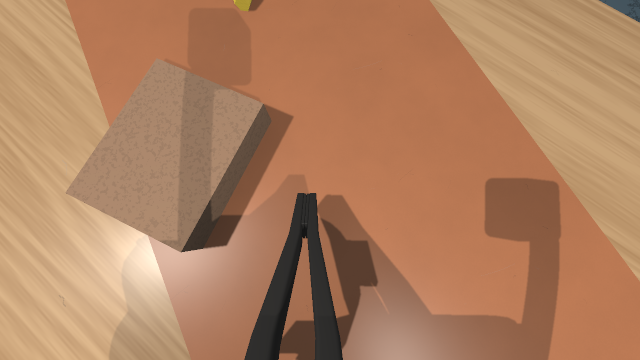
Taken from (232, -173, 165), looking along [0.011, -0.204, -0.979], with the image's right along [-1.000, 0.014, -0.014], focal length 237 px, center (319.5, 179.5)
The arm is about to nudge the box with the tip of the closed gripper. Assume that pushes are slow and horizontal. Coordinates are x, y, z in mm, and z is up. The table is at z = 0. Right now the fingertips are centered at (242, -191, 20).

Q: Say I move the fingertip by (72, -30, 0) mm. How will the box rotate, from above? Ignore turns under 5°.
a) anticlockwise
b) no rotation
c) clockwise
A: b

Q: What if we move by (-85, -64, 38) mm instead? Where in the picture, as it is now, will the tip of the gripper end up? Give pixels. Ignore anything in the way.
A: (469, 64)
